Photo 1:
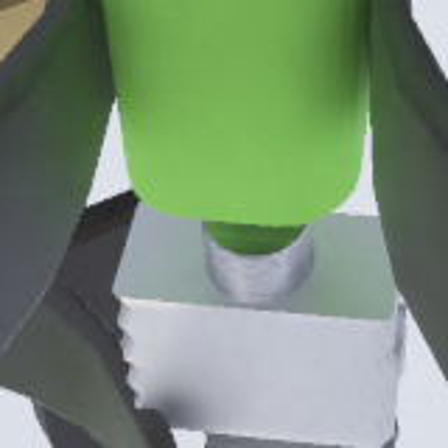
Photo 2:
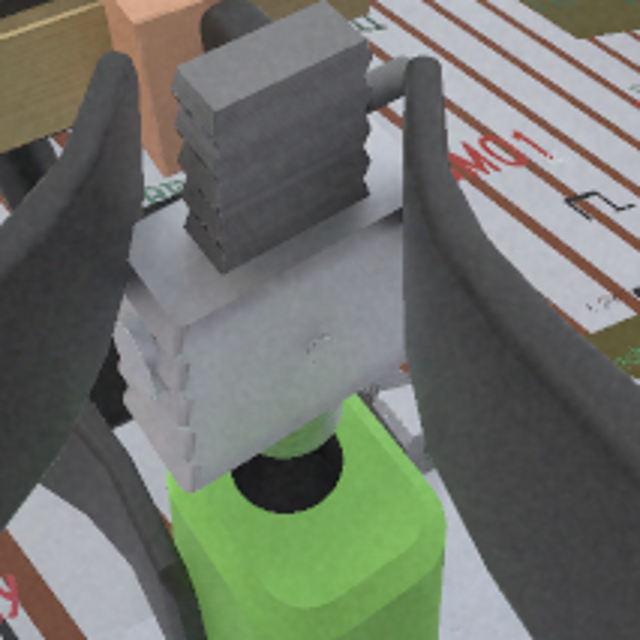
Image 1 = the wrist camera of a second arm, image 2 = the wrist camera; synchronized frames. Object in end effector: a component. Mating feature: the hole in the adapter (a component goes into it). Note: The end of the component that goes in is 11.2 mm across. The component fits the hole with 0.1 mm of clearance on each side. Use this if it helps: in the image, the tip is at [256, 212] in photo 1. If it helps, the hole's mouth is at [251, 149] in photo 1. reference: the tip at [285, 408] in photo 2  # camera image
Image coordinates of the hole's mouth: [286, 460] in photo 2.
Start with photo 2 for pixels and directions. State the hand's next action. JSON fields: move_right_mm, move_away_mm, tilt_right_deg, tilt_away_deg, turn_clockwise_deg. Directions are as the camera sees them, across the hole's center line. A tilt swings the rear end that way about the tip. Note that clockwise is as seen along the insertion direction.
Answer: {"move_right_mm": 0.0, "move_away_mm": 0.0, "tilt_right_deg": 0, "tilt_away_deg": 0, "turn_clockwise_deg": 0}

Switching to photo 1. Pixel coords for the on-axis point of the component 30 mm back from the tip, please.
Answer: [271, 398]

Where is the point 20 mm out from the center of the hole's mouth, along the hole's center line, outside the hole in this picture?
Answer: [261, 286]

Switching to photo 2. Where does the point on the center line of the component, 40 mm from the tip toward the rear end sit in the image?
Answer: [274, 110]

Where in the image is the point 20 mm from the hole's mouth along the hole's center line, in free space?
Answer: [281, 335]

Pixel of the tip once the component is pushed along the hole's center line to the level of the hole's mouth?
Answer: [287, 460]

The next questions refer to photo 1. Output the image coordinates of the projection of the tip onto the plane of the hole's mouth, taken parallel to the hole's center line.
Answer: [252, 149]
